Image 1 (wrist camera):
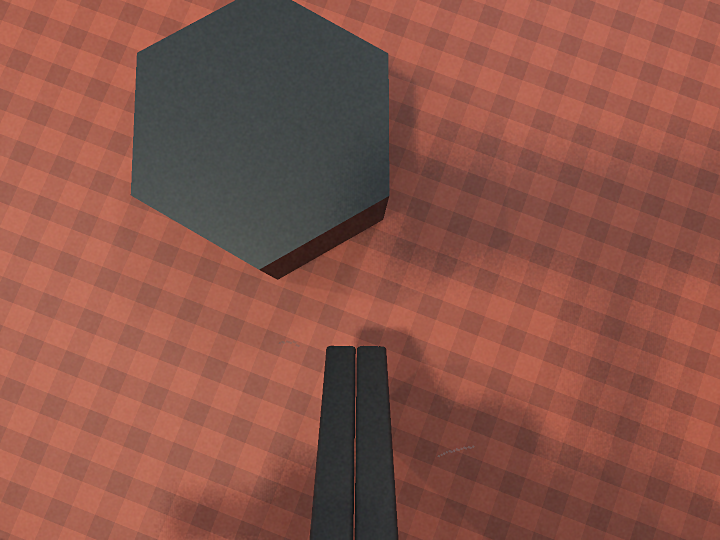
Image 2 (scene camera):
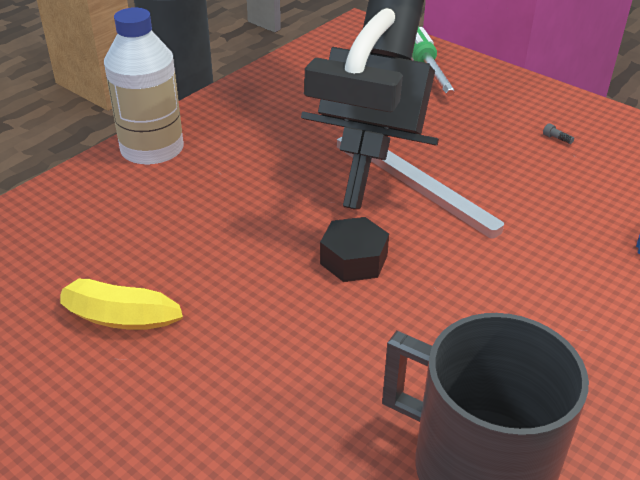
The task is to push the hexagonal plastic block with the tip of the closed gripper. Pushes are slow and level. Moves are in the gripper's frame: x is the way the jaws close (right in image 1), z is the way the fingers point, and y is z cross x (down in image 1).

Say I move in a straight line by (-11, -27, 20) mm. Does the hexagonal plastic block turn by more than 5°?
No
